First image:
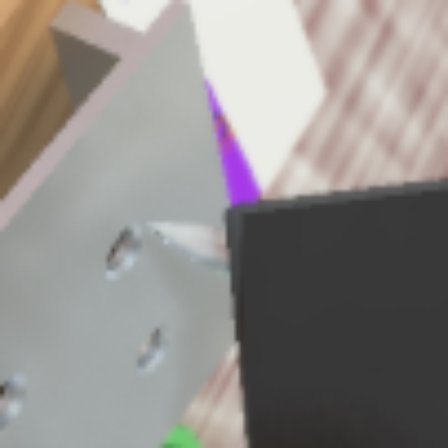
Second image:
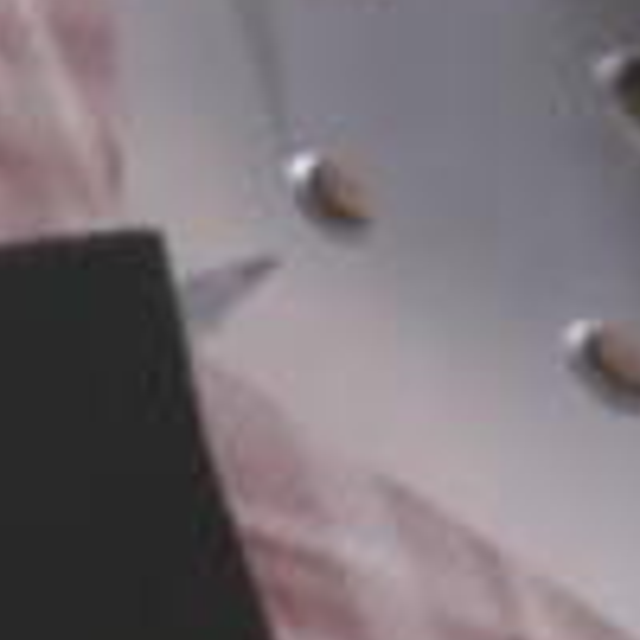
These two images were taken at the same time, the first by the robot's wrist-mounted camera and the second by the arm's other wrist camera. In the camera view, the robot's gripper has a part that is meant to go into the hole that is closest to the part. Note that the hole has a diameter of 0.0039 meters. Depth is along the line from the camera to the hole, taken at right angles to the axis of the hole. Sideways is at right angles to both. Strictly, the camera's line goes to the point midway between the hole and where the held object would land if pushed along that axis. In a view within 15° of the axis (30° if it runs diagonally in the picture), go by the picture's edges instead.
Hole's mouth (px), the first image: (124, 252)
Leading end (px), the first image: (148, 224)
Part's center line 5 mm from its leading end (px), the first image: (203, 244)
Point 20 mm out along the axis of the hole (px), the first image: (329, 355)
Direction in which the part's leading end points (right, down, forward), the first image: [-0.91, -0.33, 0.27]
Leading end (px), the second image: (276, 258)
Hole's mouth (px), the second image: (329, 200)
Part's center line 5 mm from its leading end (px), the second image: (198, 305)
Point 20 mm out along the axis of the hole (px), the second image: (37, 439)
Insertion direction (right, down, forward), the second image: [0.72, -0.55, 0.41]
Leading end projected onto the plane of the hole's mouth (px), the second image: (303, 236)
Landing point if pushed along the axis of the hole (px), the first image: (128, 214)

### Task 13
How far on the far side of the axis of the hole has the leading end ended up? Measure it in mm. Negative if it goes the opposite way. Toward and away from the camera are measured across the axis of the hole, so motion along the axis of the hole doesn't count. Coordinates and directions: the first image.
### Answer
-3

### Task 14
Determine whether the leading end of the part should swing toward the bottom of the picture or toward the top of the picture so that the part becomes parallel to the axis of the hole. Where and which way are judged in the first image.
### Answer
Up

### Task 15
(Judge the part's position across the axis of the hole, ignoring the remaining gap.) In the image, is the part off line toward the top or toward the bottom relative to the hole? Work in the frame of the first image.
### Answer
Toward the top
